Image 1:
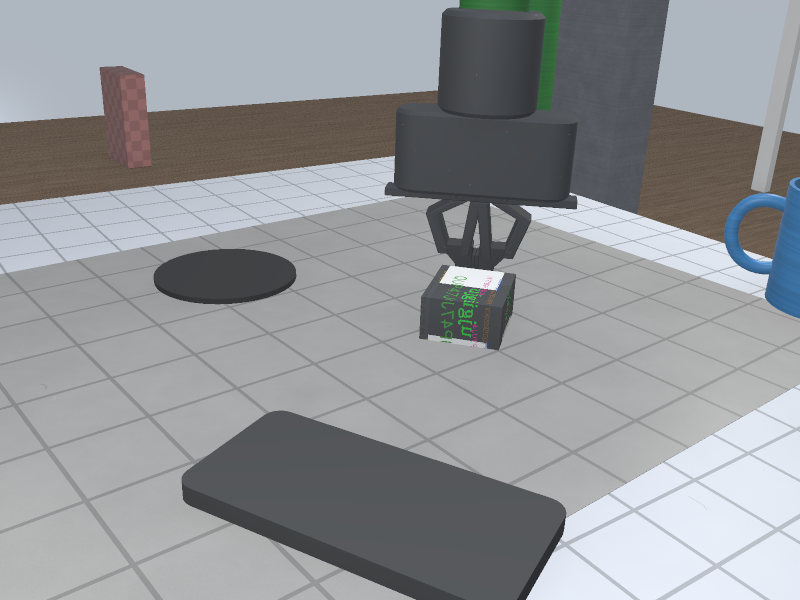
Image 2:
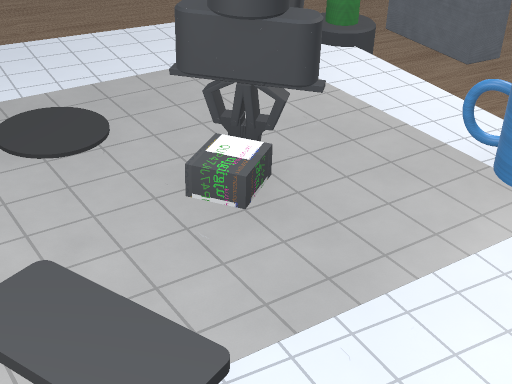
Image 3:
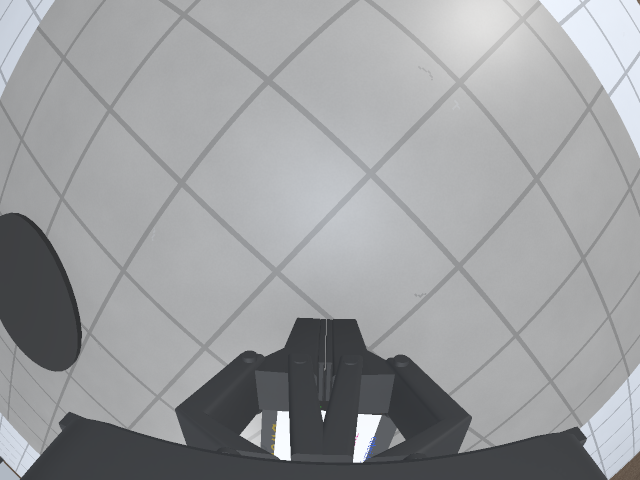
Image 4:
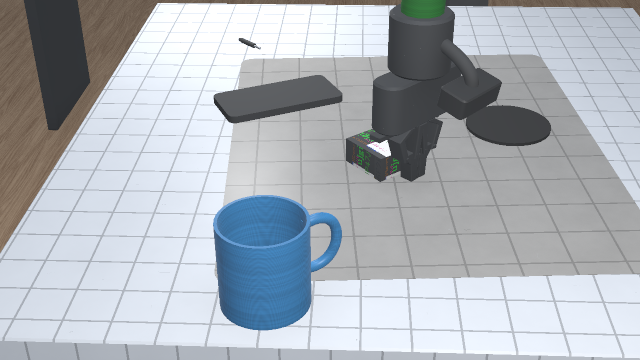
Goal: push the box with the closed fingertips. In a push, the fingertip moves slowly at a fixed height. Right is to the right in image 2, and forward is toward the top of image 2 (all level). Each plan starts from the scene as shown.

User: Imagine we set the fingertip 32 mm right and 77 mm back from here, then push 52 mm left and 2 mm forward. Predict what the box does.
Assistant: It slides, and turns clockwise by about 50° (seen from above).

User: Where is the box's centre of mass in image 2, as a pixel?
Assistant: [229, 169]

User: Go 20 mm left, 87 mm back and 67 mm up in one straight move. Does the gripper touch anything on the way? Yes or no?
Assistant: Yes
